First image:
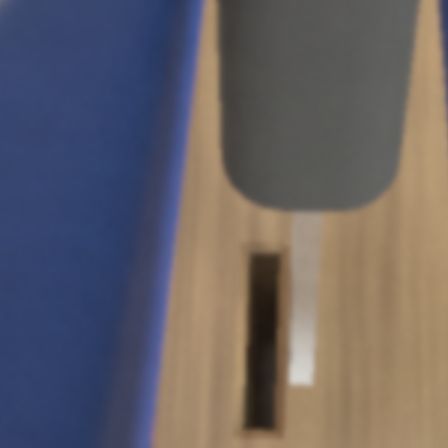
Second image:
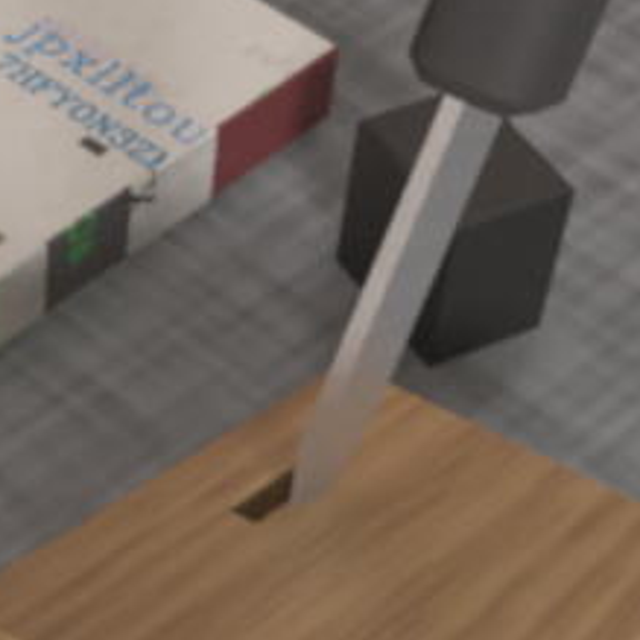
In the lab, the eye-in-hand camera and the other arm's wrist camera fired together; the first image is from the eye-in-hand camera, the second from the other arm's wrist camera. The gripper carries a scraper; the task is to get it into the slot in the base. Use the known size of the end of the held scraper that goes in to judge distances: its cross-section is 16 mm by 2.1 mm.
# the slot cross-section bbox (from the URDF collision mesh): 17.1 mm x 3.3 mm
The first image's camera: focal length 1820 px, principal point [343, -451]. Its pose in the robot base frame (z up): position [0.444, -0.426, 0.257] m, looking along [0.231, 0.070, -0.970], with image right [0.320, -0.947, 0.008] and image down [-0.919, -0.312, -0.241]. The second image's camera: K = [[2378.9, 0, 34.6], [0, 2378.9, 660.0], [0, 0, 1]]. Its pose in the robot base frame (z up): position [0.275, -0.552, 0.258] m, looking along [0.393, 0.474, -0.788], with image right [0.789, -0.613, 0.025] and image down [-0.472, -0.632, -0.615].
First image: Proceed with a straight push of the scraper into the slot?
Not yet. Swing the scraper's rear end 7° toward the bottom of the picture, pivoting on its tip. Move the scraper 4.0 mm to the left. Then guide it straight in.
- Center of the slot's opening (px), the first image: [261, 336]
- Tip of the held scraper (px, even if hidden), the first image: [301, 331]
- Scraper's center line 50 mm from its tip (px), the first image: [312, 93]
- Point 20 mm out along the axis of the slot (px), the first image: [256, 279]
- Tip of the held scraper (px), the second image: [307, 499]
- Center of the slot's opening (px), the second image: [274, 490]
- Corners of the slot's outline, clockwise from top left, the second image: [228, 506], [293, 462], [318, 474], [254, 519]
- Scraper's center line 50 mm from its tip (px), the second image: [487, 75]
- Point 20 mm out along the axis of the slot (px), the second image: [329, 331]
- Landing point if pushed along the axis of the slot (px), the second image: [306, 504]
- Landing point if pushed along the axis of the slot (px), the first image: [301, 333]
